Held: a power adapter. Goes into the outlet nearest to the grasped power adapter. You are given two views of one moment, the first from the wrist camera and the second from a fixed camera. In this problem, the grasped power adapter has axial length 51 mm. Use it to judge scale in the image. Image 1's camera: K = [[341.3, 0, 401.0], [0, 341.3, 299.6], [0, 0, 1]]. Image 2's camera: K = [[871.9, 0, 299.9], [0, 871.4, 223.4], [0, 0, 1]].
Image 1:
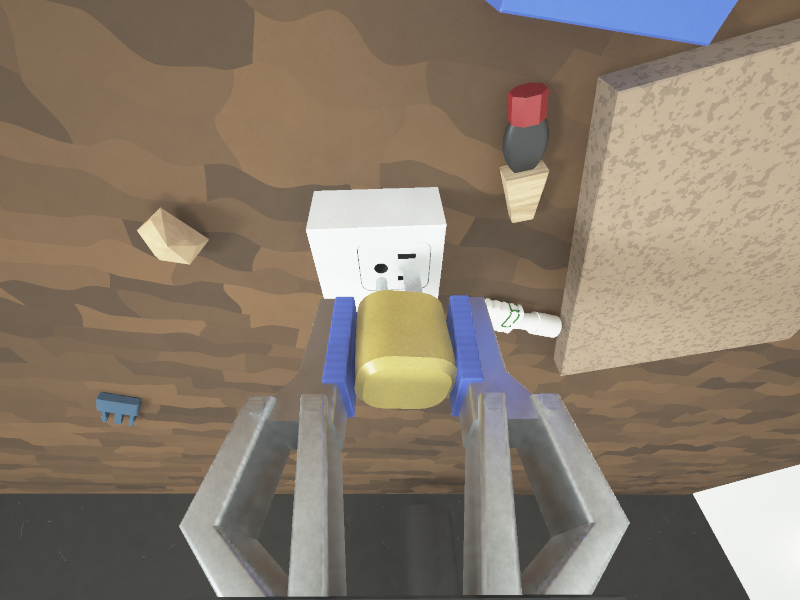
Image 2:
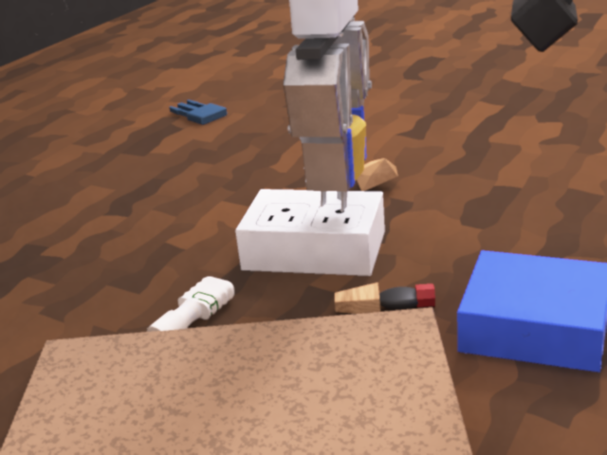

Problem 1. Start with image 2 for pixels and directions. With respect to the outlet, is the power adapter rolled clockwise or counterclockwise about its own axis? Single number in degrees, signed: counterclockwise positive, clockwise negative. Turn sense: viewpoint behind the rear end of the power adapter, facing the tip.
-10

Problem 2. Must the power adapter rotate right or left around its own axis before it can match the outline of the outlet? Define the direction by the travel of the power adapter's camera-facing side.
right
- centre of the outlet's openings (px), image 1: [394, 267]
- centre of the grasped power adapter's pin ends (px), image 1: [395, 281]
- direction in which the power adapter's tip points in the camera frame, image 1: [-0.08, -0.68, 0.73]
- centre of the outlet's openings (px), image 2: [337, 216]
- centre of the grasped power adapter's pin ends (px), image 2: [336, 203]
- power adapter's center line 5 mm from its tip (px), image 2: [337, 195]
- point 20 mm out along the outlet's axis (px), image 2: [335, 185]
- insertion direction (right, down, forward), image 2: [0.09, 0.88, 0.46]
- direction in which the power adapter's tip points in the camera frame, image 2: [0.00, 0.86, 0.51]
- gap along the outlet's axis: 8.4 mm
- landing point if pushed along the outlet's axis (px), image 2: [337, 216]
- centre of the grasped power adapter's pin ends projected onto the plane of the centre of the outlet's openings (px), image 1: [394, 267]
